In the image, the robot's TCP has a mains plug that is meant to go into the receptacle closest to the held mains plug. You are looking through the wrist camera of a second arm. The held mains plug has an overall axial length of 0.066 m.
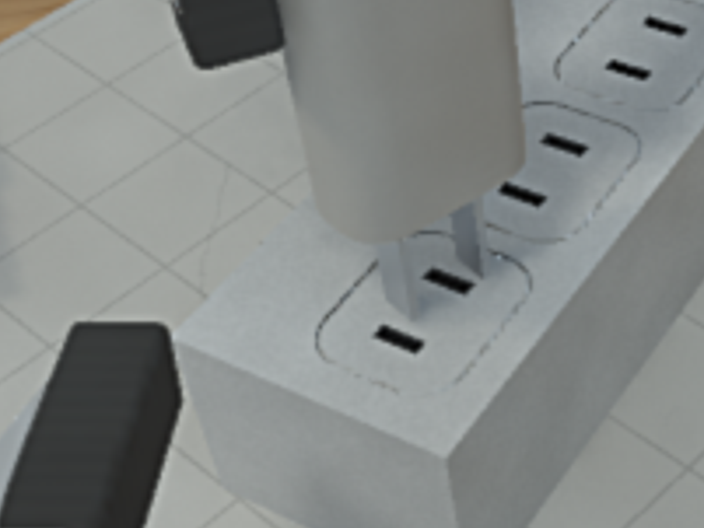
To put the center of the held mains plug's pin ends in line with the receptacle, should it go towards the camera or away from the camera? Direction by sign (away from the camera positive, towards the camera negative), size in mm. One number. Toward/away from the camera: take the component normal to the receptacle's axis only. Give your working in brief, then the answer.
Tip at (439, 289), receptacle at (424, 309)
Gap along the axis ≈ 0.5 mm
Pushed straight in, it lands at (439, 291)
Its miss has a component of 15.4 px away from the camera
Scale that way ≈ 5.05 px/mm
Offset = 15.4 / 5.05 = 3.0 mm
Final answer: -3.0
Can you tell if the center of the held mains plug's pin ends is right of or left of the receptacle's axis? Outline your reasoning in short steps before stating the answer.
Tip at (439, 289), receptacle at (424, 309)
Gap along the axis ≈ 0.5 mm
Pushed straight in, it lands at (439, 291)
Its miss has a component of 17.9 px right
Scale that way ≈ 7.07 px/mm
Offset = 17.9 / 7.07 = 2.5 mm
Final answer: Right
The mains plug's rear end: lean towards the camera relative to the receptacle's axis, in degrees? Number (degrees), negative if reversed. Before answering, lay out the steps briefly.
If it were straight, the mains plug would be seen about 45° from end-on
It's seen about 48° from end-on
Its rear end leans 48 - 45 = 3° away from the camera, so its tip points towards the camera
Final answer: -3
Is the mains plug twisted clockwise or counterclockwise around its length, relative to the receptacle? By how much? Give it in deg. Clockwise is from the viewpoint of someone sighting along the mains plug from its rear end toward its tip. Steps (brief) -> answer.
Across its tip, its midline runs from (399, 313) to (478, 266)
Matched to the receptacle, that would run from (411, 320) to (466, 259)
So it's rolled about 20° clockwise
Final answer: Clockwise, 20°
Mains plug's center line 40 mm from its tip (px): (403, 54)
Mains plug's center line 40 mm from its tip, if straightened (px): (404, 65)
